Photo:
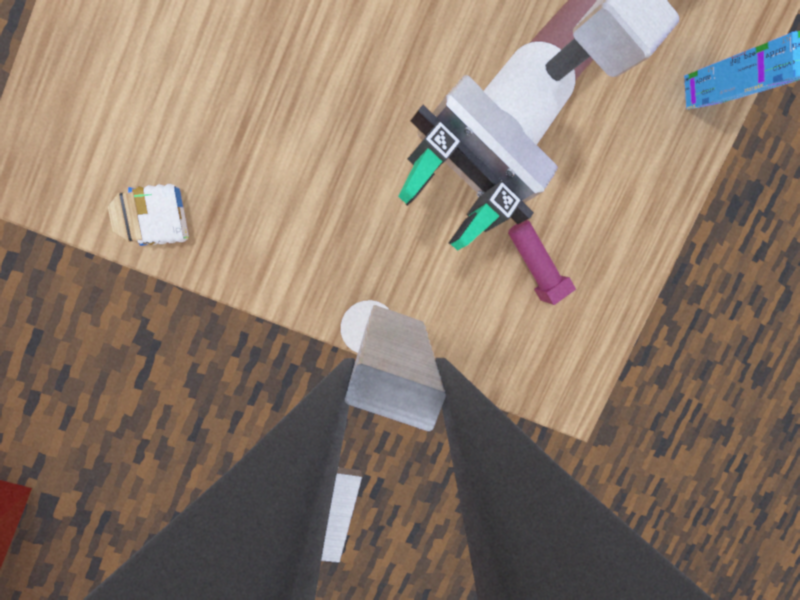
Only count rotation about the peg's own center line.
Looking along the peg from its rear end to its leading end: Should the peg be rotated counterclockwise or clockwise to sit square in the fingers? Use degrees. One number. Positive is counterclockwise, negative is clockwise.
20

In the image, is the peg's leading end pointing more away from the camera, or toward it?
away

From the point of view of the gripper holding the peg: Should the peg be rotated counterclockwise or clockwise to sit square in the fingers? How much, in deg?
counterclockwise, 20°

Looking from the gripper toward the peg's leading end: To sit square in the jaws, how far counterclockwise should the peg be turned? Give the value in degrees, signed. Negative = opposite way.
20
